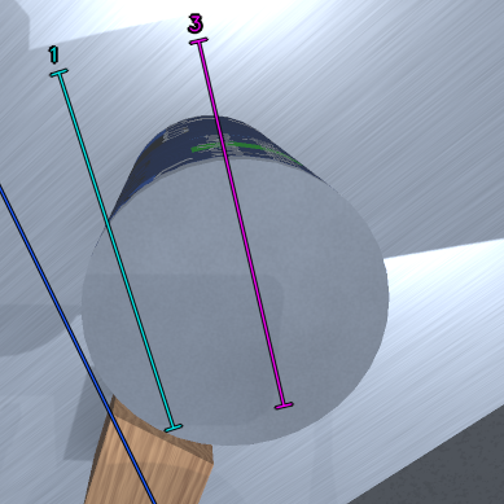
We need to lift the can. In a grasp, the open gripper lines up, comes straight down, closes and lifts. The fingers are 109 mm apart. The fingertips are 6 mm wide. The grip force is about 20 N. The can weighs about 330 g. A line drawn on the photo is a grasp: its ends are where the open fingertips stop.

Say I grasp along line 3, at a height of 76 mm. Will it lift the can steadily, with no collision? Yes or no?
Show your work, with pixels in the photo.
Open fingertips: (198, 41) and (283, 405)
Way in: clear.
The fingers overlap it by 46 mm from their tips.
Width at the pads: 64 mm
Once gripped, the pads press on it about 10° from head-on.
Weight: about 330 g
Center of mass: (218, 241), 8 mm horizontally from the middle of where it's gripped
The pads can hold that.
Answer: Yes
